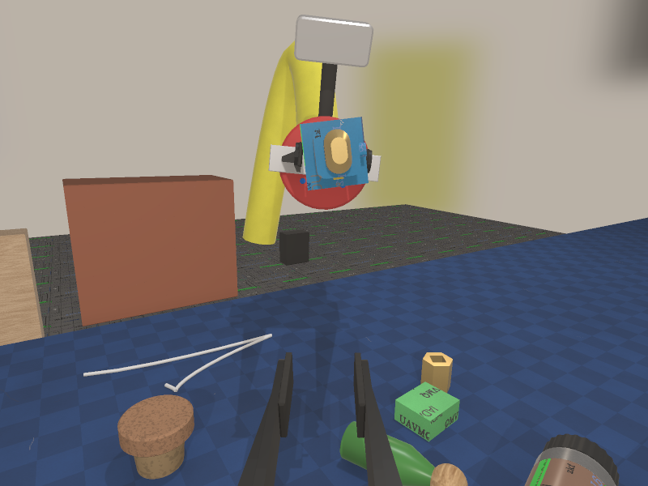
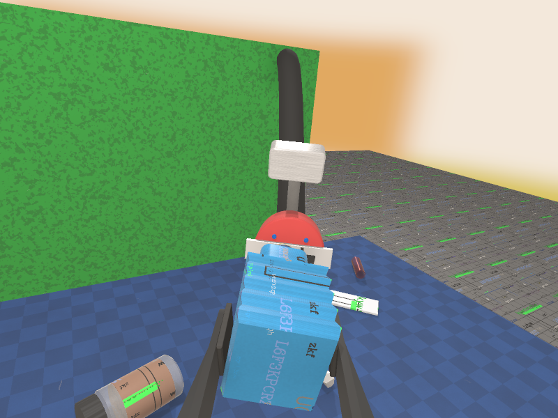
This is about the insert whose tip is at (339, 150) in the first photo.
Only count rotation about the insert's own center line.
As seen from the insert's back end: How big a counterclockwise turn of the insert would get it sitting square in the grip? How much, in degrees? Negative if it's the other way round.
12.5
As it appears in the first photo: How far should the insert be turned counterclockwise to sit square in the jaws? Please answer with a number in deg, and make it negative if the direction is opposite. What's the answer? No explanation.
-12.5
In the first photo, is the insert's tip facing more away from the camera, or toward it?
Toward
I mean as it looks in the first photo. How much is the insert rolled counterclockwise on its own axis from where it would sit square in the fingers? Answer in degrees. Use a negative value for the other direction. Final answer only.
12.5
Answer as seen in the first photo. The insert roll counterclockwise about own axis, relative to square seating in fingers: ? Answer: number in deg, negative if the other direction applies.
12.5
